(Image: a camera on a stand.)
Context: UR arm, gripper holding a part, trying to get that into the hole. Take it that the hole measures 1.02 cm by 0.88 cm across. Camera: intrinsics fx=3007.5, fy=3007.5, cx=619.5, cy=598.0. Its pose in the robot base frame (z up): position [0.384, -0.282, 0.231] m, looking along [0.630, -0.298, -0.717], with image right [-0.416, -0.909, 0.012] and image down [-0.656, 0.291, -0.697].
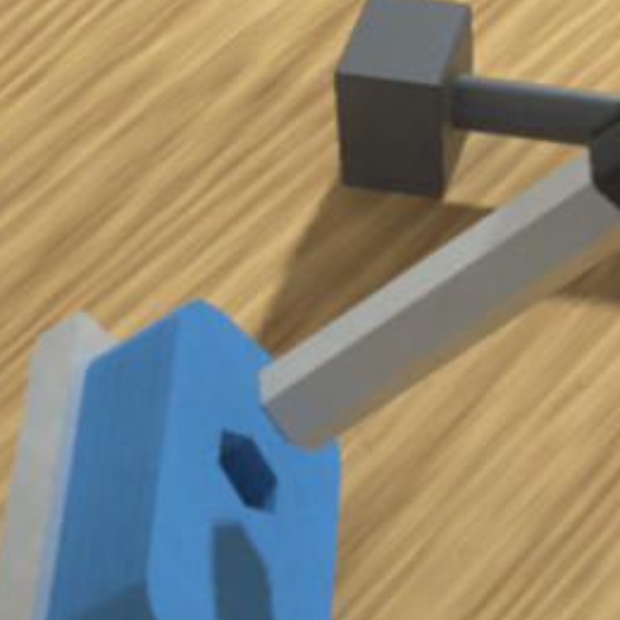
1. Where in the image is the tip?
(282, 415)
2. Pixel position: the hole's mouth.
(248, 471)
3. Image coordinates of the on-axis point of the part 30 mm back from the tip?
(522, 253)
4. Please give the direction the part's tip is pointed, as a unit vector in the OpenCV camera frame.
[-0.81, 0.51, 0.30]
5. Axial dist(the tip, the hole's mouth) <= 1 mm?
No
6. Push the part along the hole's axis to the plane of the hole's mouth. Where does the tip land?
(228, 445)
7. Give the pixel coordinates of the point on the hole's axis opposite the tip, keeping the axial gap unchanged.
(302, 441)
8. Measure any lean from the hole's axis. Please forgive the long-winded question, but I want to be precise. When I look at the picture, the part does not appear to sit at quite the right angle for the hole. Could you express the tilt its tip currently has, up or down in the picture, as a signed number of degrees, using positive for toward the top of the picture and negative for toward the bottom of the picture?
-4°
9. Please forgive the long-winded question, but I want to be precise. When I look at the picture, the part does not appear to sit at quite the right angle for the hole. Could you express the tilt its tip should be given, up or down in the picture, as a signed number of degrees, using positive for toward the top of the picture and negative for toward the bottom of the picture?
+4°
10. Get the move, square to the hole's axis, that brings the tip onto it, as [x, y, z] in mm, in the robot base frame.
[-1.8, -1.3, -2.6]
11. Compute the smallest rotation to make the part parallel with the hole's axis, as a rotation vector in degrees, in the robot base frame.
[-2, -4, -7]
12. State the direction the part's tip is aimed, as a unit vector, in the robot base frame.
[0.19, 0.80, -0.57]
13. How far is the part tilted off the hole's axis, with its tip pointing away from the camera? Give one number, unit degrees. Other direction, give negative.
-7
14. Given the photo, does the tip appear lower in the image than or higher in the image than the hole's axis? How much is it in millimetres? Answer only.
Higher, 3 mm
